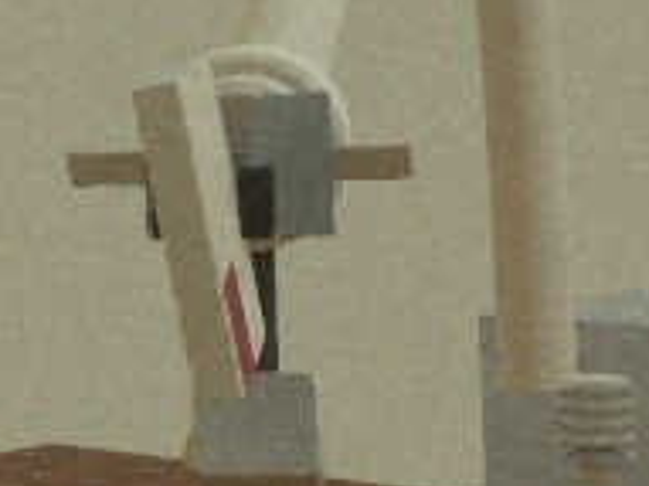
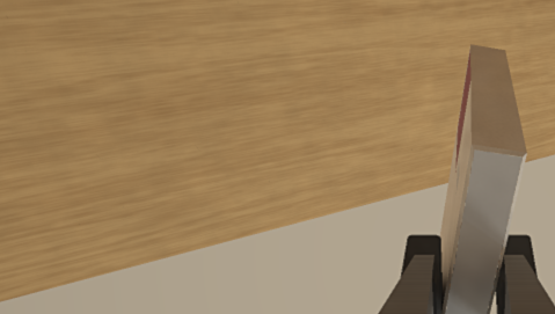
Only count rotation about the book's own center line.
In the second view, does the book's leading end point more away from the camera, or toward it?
away

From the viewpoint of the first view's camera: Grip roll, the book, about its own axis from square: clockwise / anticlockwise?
anticlockwise

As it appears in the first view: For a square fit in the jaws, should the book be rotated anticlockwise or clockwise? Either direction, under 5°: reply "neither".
clockwise

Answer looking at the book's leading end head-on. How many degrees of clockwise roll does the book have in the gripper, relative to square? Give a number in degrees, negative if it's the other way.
-9

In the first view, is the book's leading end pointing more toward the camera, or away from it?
toward
